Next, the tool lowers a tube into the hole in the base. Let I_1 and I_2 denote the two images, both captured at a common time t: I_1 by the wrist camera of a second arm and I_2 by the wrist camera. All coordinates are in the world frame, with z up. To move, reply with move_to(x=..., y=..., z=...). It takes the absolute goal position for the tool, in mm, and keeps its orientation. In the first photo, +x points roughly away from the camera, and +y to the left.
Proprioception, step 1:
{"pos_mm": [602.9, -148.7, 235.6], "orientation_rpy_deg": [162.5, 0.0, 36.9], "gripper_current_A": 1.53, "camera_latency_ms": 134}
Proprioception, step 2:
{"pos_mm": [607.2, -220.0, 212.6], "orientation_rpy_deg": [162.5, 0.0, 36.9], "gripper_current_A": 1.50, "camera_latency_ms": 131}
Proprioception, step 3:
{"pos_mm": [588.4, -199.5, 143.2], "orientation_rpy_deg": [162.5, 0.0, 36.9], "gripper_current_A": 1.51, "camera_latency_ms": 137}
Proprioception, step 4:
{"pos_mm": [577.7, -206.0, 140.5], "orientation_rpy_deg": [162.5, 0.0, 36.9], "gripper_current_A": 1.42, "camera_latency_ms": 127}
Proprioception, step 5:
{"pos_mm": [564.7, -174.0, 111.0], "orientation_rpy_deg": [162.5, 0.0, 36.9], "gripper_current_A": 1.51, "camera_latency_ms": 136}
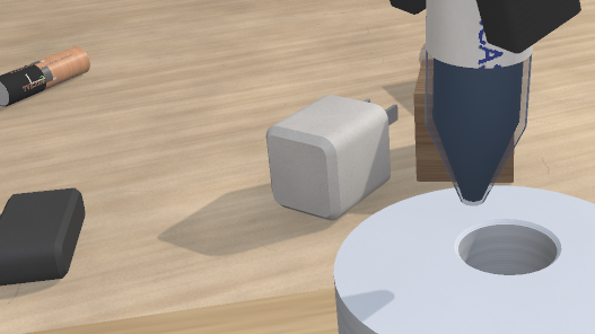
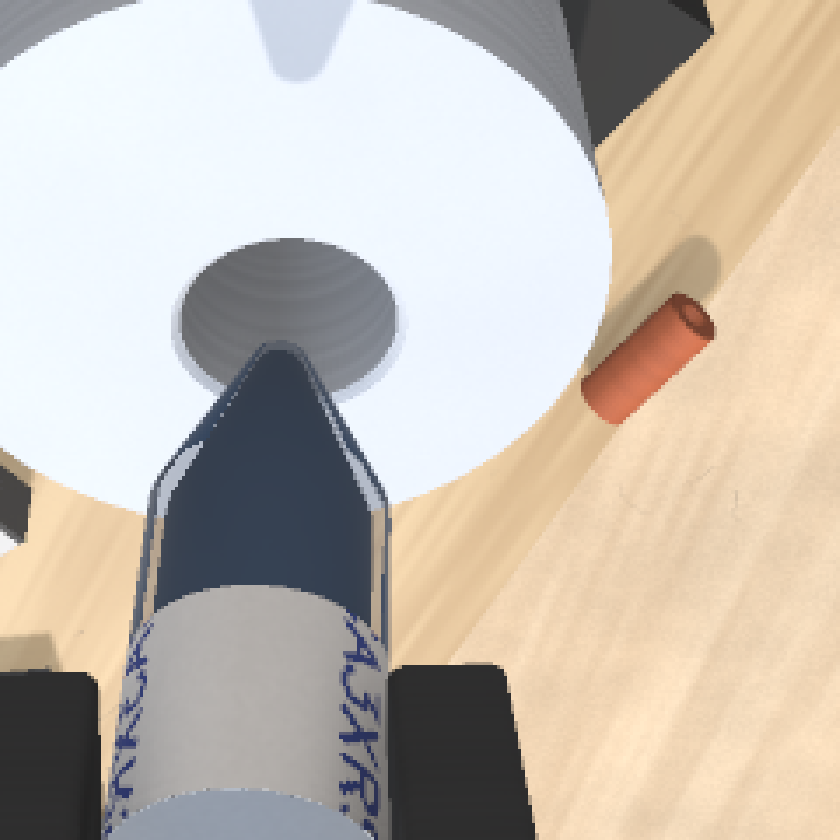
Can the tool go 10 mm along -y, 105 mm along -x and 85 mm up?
move_to(x=459.7, y=-184.0, z=196.0)
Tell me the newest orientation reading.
[162.5, 0.0, 36.9]
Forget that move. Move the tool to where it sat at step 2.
move_to(x=607.2, y=-220.0, z=212.6)
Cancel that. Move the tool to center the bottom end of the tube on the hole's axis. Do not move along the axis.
move_to(x=572.0, y=-182.2, z=111.0)
